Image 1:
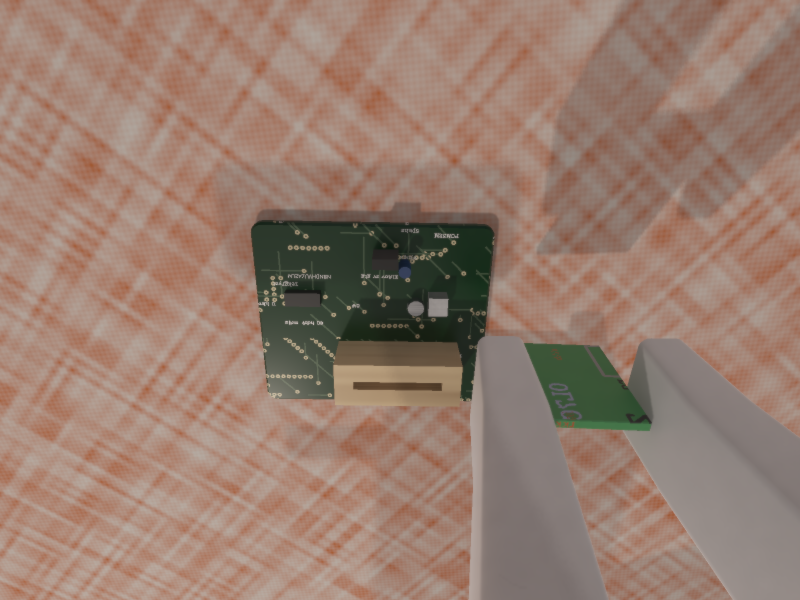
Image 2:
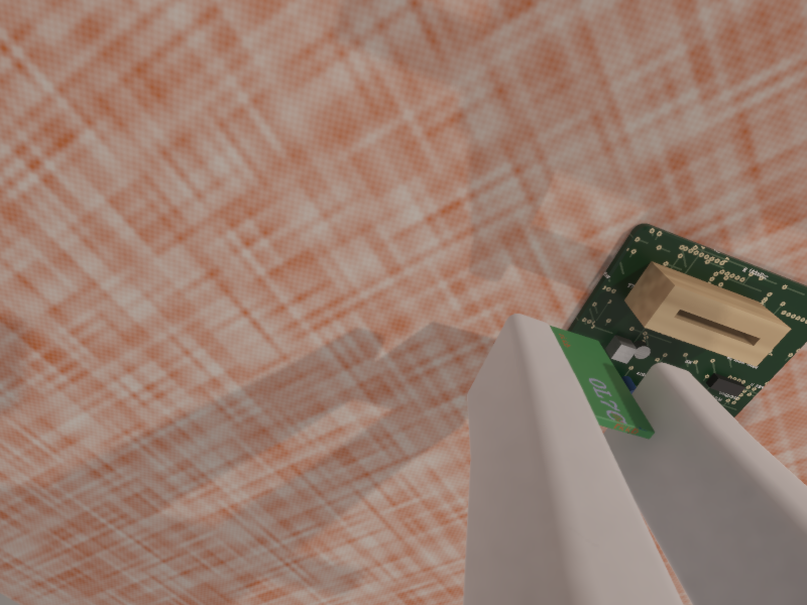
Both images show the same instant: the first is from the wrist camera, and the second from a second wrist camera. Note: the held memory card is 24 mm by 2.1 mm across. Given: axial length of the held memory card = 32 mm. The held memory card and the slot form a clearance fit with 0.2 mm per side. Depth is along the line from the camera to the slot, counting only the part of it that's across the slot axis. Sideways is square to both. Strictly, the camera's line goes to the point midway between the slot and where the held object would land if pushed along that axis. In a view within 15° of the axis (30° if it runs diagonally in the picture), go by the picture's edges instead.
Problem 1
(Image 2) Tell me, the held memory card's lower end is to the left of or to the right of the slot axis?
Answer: Left
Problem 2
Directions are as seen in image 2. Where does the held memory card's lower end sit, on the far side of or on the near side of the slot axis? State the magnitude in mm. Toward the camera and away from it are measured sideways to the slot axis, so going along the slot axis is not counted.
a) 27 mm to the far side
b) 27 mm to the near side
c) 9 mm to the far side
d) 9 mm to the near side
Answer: b
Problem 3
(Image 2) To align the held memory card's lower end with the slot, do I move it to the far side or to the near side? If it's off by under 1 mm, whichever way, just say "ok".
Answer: Far side
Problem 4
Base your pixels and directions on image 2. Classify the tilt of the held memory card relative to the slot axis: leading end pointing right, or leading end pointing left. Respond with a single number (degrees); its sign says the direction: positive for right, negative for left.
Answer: -1
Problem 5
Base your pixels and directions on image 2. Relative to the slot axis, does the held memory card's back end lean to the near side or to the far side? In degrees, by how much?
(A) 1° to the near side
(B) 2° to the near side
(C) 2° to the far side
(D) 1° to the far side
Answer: C
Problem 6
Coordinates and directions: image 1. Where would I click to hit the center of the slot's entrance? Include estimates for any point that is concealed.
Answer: (397, 386)
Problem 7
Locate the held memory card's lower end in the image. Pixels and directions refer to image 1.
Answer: (551, 347)
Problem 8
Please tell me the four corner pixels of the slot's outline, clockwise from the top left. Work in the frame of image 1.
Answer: (353, 381), (442, 383), (441, 390), (353, 389)
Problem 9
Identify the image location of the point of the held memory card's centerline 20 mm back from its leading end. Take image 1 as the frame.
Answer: (573, 390)
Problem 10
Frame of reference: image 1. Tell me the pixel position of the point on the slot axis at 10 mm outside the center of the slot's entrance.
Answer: (397, 408)
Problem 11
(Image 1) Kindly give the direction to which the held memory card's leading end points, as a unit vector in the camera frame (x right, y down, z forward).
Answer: [0.04, -0.40, 0.92]
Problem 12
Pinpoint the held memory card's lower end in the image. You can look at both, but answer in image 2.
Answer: (554, 330)
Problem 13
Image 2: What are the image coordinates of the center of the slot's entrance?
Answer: (717, 328)
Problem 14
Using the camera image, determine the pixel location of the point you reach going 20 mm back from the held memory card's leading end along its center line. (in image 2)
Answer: (581, 382)
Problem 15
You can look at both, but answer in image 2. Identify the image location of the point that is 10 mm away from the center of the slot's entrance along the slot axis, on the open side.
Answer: (740, 350)
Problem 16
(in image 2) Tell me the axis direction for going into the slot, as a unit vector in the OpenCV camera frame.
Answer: [0.02, -0.50, 0.87]
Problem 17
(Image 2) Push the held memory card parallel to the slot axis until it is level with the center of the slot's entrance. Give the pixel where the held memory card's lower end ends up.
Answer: (552, 325)
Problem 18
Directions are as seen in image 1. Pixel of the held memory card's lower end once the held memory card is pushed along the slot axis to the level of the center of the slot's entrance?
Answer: (548, 342)
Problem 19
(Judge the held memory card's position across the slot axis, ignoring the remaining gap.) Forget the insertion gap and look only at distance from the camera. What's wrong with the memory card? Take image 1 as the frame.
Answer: Too close to the camera.
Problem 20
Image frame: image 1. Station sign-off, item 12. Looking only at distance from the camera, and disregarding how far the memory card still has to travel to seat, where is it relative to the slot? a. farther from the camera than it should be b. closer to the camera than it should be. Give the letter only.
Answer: b
